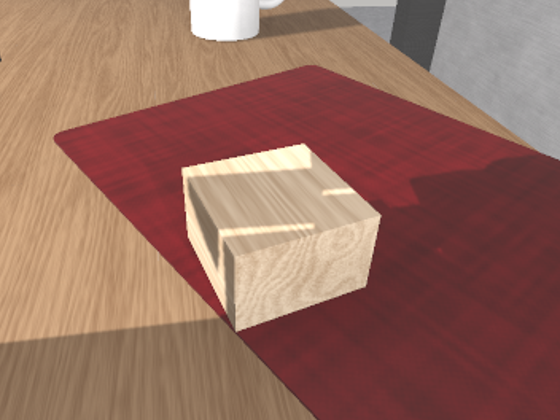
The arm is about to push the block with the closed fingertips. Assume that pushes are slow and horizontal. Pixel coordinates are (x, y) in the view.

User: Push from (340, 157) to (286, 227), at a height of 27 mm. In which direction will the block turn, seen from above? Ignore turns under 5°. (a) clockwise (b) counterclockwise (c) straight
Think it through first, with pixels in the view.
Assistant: In the view, it goes mostly down.
The center of mass is at (273, 227). Projected to the push's height, it's at (274, 204).
The push's line passes right of the center of mass.
Pushing down, right of the center of mass, turns it clockwise.
Answer: a
